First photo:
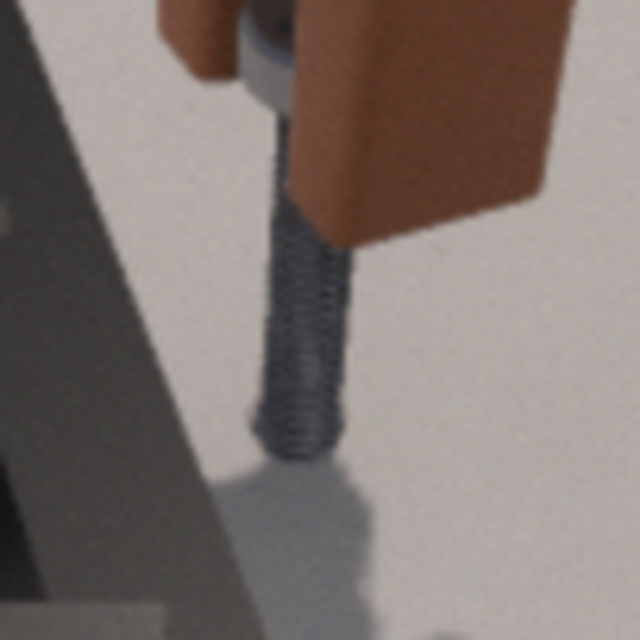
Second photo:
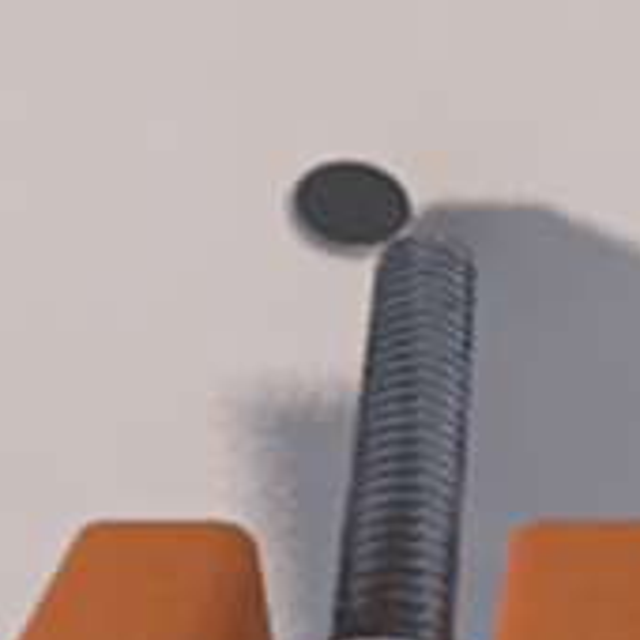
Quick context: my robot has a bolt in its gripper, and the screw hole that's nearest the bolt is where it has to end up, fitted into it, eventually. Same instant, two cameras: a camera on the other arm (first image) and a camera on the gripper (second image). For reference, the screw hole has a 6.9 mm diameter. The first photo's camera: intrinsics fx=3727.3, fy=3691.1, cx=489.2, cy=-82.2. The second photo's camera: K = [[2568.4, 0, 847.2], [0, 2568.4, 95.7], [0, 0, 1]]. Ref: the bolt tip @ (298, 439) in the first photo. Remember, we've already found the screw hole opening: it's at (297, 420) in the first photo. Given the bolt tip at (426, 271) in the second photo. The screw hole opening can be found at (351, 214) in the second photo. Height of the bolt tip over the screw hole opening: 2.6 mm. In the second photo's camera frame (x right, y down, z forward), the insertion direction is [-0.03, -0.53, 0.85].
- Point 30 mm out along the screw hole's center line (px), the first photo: (315, 92)
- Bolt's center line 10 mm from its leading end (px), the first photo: (305, 338)
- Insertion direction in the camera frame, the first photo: [-0.07, 0.82, 0.56]
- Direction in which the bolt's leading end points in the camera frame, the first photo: [-0.08, 0.79, 0.61]
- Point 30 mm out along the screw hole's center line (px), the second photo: (263, 575)
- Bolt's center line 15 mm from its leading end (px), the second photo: (410, 444)
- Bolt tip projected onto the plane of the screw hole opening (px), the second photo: (431, 244)
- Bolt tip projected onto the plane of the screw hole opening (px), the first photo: (296, 466)

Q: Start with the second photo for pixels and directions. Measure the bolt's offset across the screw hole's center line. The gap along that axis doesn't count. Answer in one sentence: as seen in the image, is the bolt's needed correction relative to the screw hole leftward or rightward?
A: Its needed correction is leftward.

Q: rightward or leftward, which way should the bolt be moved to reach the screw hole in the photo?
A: leftward

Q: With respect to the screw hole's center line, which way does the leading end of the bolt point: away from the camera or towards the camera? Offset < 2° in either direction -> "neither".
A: neither

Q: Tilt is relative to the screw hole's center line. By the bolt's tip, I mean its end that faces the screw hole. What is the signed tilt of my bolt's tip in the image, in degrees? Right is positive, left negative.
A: -3°

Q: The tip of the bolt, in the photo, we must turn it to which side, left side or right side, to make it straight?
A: right

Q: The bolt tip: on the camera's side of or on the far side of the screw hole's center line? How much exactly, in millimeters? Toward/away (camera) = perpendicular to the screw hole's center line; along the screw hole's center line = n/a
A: 1.0 mm to the far side
